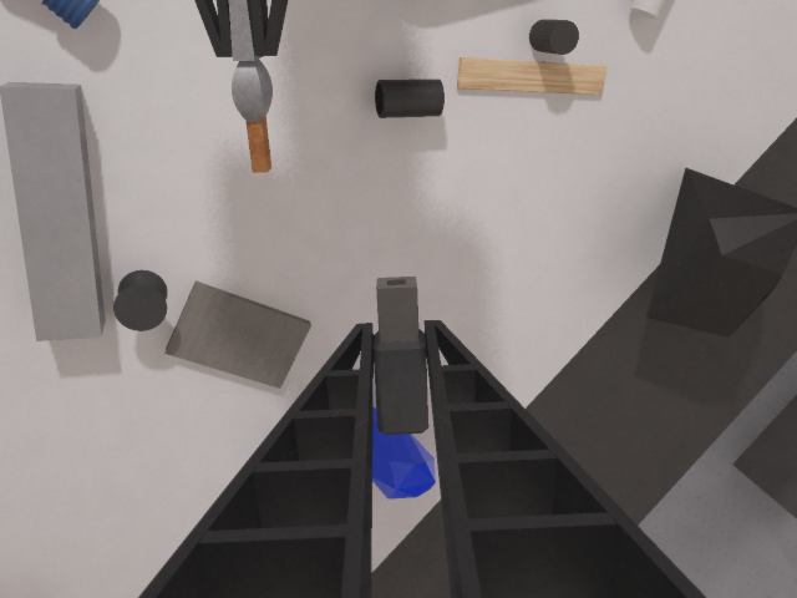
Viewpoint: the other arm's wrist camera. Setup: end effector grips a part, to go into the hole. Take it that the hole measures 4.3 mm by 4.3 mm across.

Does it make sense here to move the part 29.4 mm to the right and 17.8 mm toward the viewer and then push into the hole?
No. Swing the part's back end 9° away from the viewer, pivoting on its leading end. Twist it 8° anticlockwise, as seen from its back end. Then make that move, and push it straight in.
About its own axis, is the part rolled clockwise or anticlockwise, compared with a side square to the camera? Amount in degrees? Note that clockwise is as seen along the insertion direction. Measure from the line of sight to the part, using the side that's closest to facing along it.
Hard to tell from this view: somewhere between 39° clockwise and 2° clockwise. A closer look or another angle would help.
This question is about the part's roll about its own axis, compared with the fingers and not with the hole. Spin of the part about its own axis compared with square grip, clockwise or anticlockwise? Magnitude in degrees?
Hard to tell from this view: somewhere between 37° clockwise and 0°. A closer look or another angle would help.
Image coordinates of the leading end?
[262, 170]
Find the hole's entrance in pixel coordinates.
[396, 282]
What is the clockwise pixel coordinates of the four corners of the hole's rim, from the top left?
[387, 280], [405, 279], [406, 284], [387, 285]
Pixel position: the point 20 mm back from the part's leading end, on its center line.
[251, 84]
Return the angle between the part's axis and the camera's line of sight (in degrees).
75°
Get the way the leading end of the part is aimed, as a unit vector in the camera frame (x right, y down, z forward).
[0.03, 0.89, 0.45]
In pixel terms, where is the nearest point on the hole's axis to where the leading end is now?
[391, 172]
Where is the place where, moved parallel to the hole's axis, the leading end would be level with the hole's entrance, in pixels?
[272, 271]
